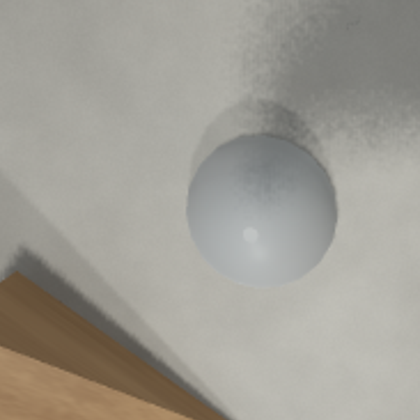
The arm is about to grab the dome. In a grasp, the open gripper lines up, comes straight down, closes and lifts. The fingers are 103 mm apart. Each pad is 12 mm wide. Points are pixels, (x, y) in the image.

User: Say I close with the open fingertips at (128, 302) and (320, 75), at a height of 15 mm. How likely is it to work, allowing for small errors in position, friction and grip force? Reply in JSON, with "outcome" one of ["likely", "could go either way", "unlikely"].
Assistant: {"outcome": "unlikely"}
